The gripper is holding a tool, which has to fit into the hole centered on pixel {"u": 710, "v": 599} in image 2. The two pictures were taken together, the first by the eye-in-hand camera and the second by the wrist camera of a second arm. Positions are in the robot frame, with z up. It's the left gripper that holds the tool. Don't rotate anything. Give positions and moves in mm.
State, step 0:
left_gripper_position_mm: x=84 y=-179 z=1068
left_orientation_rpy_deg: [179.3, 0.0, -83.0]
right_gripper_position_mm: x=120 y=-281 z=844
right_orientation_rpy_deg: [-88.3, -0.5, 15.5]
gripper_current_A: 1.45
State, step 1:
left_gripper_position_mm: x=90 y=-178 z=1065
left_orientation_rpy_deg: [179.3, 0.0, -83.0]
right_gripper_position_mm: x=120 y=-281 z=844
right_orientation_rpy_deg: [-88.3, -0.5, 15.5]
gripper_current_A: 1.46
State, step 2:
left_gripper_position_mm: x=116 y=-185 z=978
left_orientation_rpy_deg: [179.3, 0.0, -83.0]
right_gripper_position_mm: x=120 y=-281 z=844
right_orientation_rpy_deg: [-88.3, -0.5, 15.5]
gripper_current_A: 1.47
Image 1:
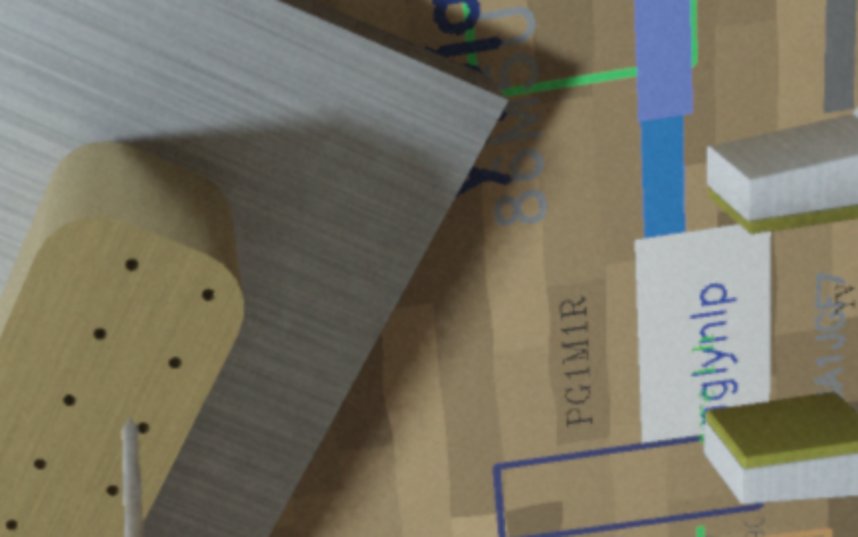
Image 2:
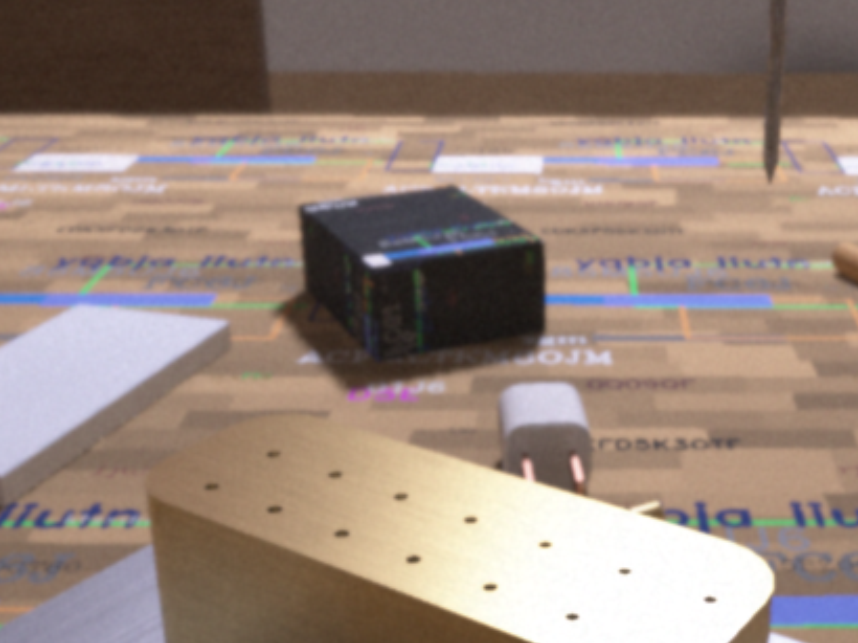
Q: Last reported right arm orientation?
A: [-88.3, -0.5, 15.5]
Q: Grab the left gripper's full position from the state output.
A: x=116 y=-185 z=978
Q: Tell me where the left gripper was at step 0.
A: x=84 y=-179 z=1068
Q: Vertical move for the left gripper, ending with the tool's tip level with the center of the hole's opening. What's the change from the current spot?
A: x=0 y=0 z=-67
